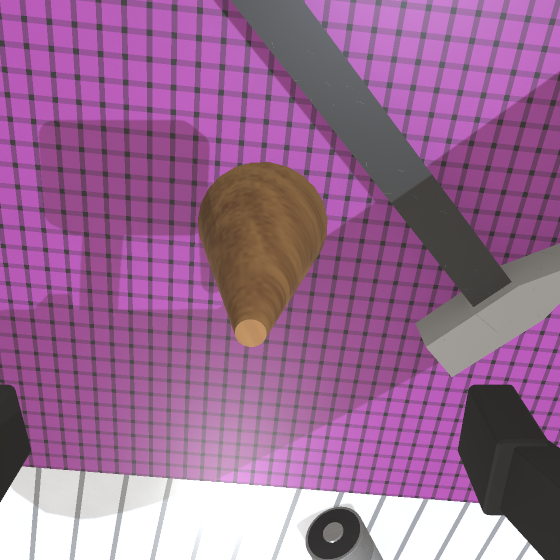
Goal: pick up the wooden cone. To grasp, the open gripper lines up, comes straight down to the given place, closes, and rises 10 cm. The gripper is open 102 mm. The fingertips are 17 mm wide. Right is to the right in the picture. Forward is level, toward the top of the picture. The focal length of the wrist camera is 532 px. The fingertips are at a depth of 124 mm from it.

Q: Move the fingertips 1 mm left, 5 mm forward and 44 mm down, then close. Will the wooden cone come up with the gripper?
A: Yes
